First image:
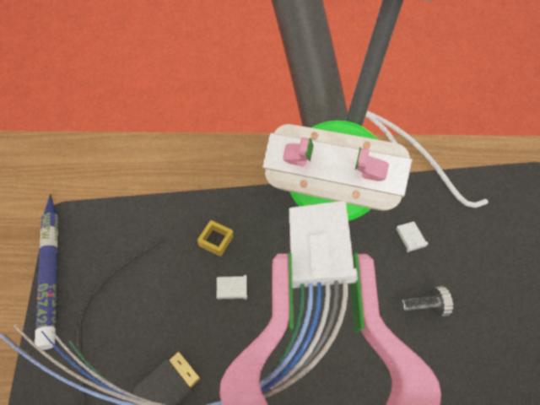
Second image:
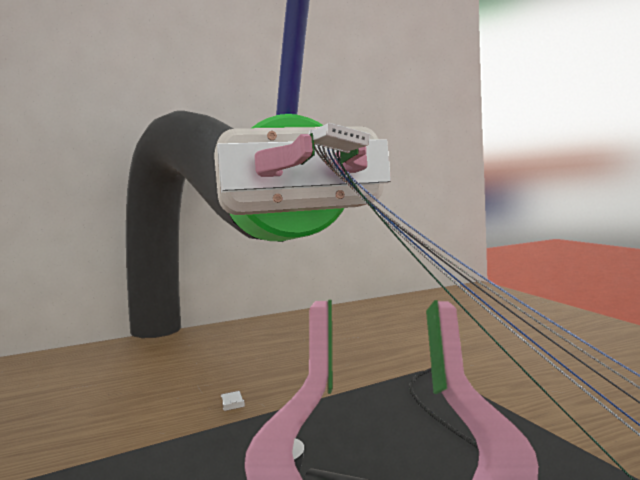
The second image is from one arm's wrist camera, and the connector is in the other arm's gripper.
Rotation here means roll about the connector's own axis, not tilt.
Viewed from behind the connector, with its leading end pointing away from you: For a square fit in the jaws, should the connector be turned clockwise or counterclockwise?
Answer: Clockwise
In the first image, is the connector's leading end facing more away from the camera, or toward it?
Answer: Away
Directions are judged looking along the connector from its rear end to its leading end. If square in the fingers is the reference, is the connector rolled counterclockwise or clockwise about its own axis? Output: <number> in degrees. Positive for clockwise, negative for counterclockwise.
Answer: -15.1
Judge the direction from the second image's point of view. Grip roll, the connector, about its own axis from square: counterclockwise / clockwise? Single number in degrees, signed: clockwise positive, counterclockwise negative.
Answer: +15.1
